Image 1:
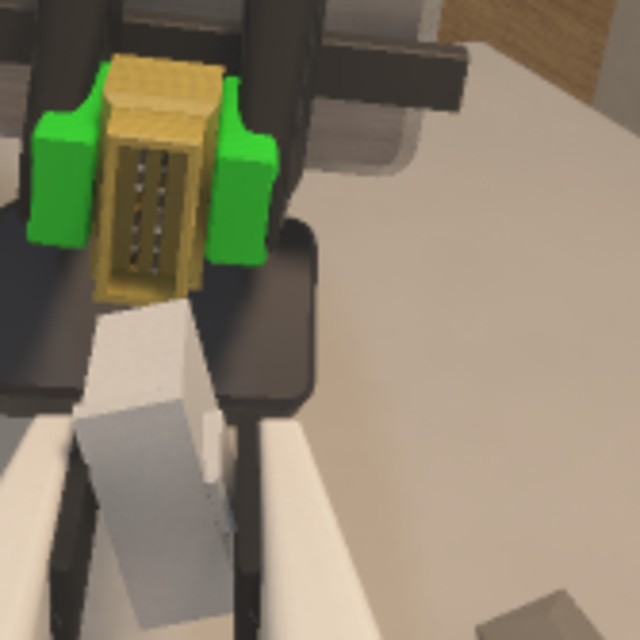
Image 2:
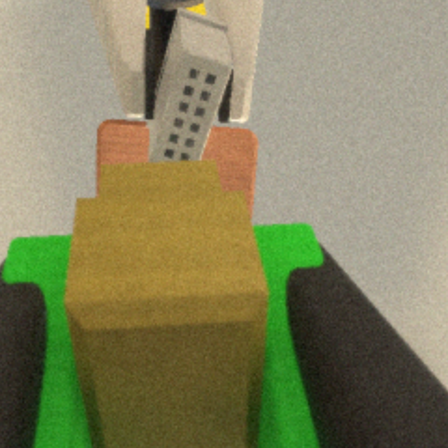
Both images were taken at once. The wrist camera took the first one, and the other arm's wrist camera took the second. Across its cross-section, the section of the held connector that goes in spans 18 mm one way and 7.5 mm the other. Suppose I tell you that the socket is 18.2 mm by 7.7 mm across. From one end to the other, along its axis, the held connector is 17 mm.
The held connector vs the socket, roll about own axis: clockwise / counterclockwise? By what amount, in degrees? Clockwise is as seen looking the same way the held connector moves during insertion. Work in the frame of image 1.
Counterclockwise, 19°
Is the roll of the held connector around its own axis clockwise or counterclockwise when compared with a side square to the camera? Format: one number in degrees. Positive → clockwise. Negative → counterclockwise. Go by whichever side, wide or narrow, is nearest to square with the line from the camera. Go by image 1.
-18
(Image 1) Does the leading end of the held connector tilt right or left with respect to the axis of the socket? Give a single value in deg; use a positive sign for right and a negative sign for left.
-1
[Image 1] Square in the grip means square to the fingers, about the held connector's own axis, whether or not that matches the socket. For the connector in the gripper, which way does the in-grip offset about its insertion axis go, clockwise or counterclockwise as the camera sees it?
counterclockwise
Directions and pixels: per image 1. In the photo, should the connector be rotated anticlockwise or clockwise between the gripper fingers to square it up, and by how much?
It should be rotated 14° clockwise between the fingers.
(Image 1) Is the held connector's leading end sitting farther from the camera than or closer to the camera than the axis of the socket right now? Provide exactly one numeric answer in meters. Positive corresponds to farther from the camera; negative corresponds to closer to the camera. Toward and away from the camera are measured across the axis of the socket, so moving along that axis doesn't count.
-0.003
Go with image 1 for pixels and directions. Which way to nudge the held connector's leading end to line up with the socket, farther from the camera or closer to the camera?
Farther
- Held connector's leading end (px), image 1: x=169, y=397
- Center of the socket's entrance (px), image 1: x=146, y=225
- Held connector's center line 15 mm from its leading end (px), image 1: x=161, y=503
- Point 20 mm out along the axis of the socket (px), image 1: x=130, y=309
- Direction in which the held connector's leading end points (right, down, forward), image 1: [-0.02, -0.42, 0.91]
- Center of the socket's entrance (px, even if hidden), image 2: x=164, y=255
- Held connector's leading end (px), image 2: x=189, y=117
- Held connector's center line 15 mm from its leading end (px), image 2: x=185, y=79
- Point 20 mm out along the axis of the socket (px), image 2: x=158, y=164
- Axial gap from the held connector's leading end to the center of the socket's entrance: 0.039 m
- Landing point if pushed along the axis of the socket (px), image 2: x=212, y=271
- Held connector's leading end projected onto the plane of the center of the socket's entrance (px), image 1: x=192, y=210
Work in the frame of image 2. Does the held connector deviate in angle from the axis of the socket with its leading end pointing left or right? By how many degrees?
Left, 1°
